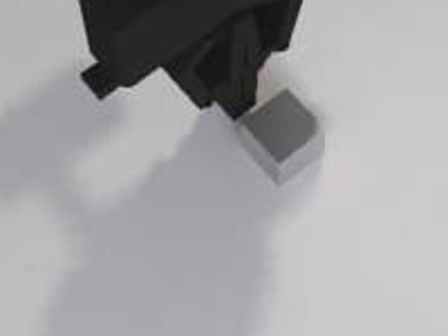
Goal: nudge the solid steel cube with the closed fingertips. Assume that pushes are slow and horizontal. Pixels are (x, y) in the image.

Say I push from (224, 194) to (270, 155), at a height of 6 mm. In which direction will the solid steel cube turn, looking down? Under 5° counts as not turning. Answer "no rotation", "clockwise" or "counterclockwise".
no rotation
